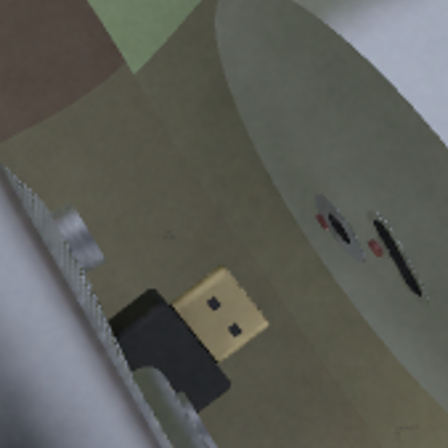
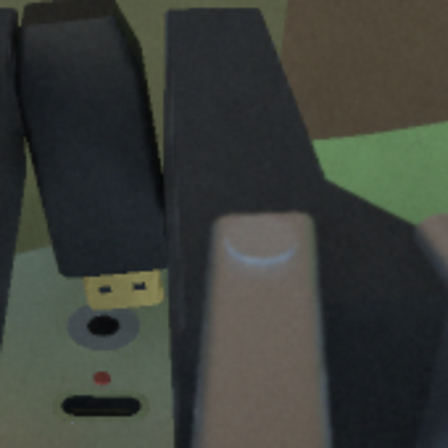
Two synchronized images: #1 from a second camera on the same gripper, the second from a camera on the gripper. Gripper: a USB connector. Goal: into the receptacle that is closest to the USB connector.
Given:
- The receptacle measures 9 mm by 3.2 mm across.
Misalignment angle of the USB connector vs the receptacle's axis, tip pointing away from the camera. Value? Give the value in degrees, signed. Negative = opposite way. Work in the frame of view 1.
-3
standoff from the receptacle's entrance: 14.2 mm
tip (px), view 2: [126, 301]
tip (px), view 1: [246, 294]
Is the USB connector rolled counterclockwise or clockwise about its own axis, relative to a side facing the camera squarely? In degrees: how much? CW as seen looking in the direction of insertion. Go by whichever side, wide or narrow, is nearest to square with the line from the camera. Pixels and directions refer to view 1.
clockwise, 24 degrees
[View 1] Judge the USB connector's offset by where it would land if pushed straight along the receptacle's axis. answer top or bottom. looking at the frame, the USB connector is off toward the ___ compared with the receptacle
top
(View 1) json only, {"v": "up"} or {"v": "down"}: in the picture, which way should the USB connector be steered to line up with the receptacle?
{"v": "down"}
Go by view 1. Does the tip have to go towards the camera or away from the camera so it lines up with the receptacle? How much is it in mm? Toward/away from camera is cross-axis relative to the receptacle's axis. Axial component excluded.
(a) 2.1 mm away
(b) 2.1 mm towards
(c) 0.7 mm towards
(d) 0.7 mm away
b
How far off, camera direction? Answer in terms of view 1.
2.1 mm too far from the camera.
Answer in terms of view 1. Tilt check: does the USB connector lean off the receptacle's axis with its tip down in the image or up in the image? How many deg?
up, 8 degrees
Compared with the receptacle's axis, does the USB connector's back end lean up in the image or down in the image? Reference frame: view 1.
down
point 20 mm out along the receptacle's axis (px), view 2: [98, 284]
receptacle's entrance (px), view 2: [101, 406]
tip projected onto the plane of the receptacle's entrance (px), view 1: [368, 225]
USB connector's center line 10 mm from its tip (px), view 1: [170, 352]
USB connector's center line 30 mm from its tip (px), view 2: [81, 80]
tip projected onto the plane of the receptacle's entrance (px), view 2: [126, 384]
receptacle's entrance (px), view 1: [397, 257]
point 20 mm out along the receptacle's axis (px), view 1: [220, 356]
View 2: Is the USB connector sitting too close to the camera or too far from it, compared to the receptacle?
Too far
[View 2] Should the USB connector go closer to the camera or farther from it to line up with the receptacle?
Closer
